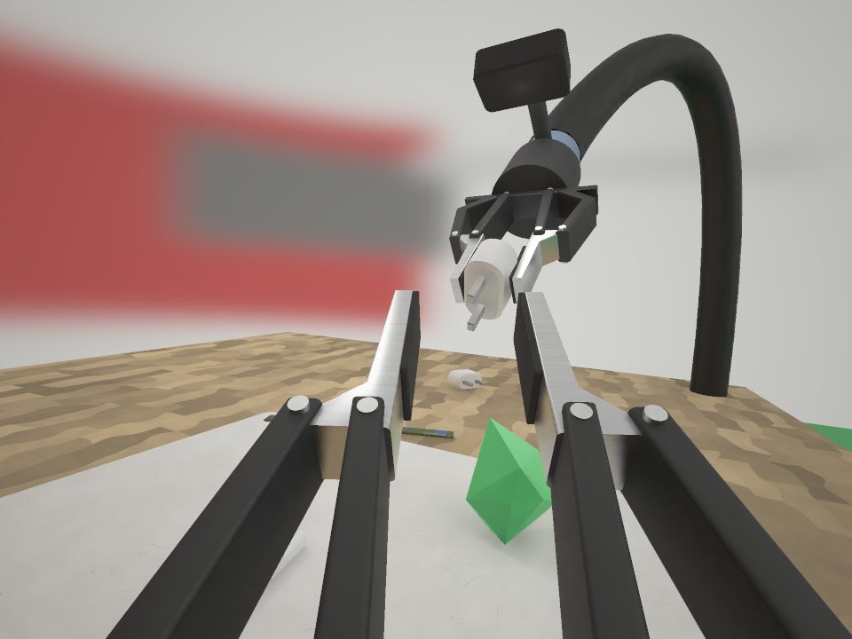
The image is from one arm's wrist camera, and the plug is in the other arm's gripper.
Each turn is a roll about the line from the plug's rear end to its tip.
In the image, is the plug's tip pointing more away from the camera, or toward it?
Toward
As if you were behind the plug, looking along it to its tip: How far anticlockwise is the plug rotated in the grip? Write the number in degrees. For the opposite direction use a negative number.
14
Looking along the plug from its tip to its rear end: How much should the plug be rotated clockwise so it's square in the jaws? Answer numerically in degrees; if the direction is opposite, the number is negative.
-14
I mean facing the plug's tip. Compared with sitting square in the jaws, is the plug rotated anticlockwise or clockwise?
Clockwise
